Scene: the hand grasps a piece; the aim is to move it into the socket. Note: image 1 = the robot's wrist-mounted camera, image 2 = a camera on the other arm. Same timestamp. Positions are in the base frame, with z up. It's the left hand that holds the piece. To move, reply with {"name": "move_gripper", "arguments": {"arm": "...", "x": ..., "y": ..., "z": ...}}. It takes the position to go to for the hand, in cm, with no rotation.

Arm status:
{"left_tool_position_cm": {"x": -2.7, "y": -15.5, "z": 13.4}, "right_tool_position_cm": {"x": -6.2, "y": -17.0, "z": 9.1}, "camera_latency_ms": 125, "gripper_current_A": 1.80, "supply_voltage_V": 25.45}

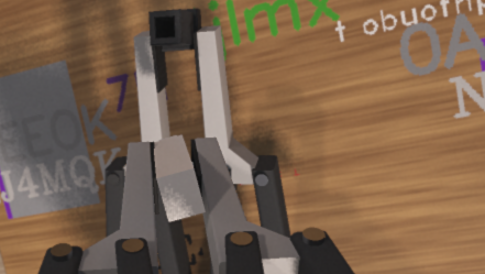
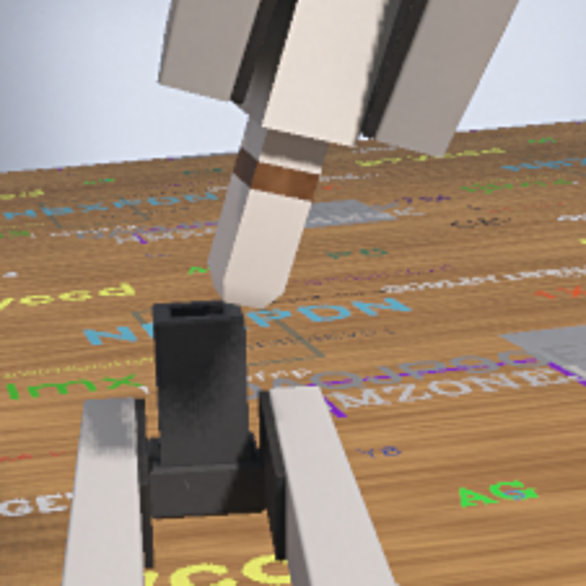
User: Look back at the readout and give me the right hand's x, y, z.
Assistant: {"x": -6.2, "y": -17.0, "z": 9.1}
